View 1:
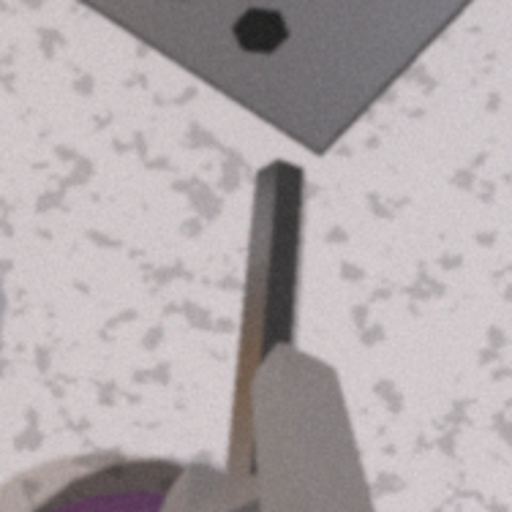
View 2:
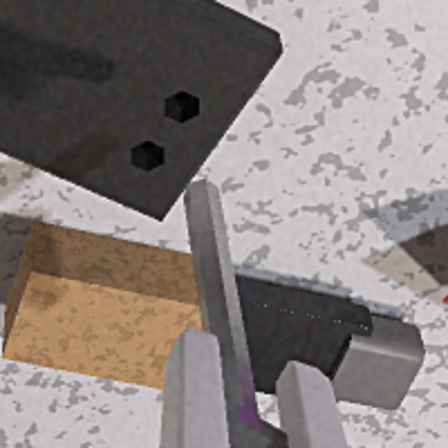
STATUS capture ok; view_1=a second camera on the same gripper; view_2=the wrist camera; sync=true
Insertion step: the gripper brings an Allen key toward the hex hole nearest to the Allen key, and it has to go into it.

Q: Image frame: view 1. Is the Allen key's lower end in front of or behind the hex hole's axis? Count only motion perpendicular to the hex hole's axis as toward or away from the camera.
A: behind
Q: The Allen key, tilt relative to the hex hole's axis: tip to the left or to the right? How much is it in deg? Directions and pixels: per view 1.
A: right, 4°
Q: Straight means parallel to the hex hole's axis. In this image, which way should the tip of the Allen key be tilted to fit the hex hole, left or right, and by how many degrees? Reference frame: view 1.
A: Left, 4 degrees
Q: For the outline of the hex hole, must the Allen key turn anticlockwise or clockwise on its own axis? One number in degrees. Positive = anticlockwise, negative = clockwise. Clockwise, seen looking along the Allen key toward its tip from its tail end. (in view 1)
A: +14
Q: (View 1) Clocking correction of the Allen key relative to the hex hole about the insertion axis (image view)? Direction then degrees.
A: CCW 14 deg
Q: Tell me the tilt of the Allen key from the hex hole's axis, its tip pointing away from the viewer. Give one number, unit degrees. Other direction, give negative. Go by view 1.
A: -1
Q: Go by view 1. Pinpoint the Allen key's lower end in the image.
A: (282, 178)
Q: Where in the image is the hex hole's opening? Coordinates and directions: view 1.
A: (260, 30)
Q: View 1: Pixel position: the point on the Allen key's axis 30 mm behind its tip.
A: (260, 436)
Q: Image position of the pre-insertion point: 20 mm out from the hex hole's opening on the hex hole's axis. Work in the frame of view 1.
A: (265, 157)
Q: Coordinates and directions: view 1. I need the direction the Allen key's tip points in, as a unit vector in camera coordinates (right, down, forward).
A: [0.12, -0.51, 0.85]
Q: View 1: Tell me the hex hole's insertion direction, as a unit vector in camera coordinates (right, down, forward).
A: [0.05, -0.49, 0.87]
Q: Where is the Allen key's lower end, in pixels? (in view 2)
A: (200, 190)
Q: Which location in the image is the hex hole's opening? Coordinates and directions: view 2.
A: (181, 107)
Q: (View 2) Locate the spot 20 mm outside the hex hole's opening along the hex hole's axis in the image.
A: (191, 195)
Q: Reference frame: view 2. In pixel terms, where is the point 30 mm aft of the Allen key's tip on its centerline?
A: (230, 375)
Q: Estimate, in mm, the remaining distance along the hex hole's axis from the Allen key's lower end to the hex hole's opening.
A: 21.2 mm
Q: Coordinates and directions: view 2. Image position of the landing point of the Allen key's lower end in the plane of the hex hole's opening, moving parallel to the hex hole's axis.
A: (189, 97)
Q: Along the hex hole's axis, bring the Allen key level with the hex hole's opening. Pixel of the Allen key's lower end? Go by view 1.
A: (275, 42)
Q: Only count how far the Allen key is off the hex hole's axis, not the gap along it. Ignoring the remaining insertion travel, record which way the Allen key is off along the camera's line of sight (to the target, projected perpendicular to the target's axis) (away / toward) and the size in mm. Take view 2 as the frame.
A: Toward, 1.4 mm
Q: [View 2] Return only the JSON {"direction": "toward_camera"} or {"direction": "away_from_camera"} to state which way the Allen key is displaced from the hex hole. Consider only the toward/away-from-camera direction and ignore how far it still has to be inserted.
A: {"direction": "toward_camera"}
